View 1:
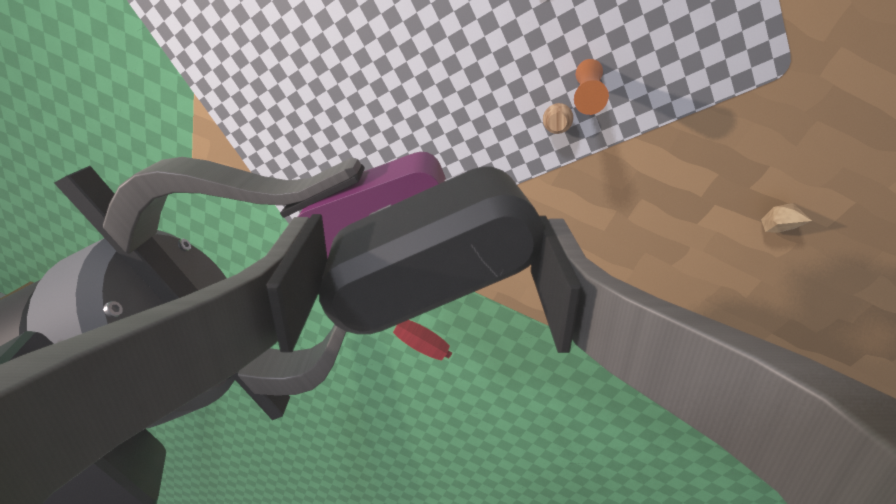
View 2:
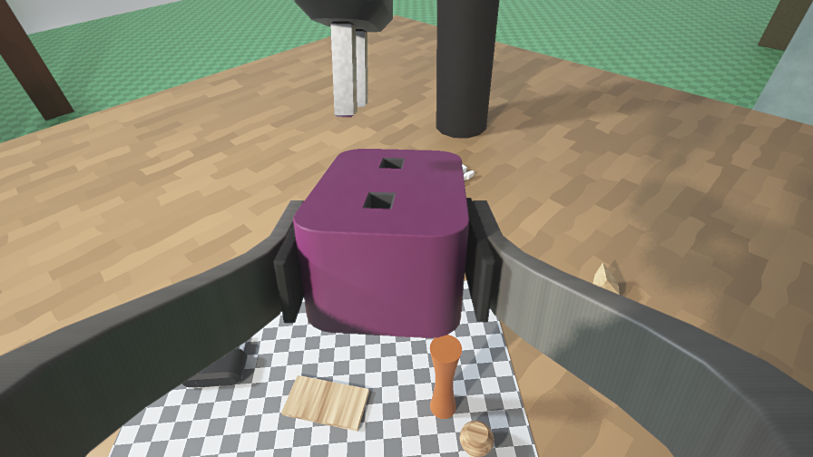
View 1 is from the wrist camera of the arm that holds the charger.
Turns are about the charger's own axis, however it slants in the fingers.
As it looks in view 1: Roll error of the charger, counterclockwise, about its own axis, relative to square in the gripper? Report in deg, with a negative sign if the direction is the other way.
24
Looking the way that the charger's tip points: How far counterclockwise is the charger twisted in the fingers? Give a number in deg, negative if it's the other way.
24
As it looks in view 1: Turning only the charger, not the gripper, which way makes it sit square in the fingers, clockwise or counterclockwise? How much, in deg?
24° clockwise
